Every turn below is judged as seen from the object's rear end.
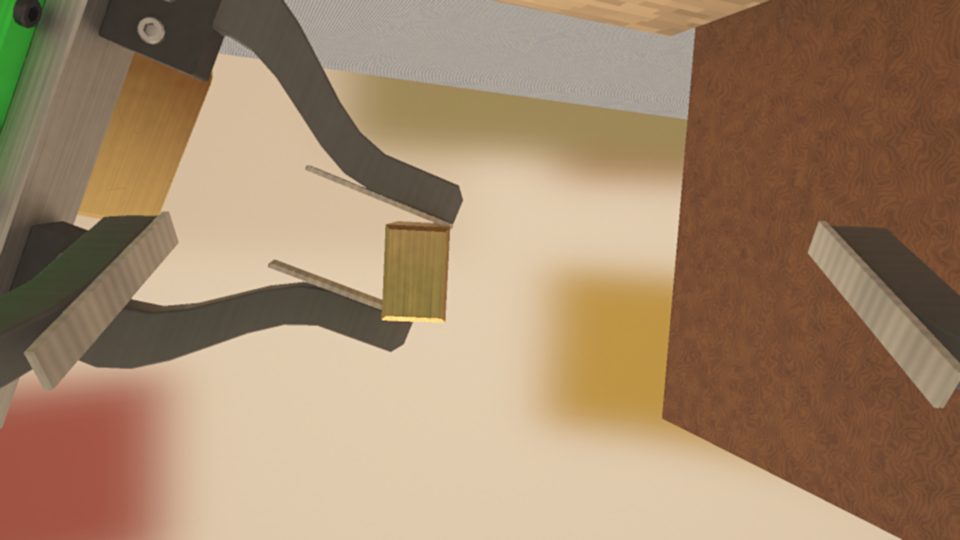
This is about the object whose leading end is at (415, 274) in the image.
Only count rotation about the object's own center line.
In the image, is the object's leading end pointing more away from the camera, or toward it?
Toward

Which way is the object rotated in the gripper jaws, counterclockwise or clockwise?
Clockwise
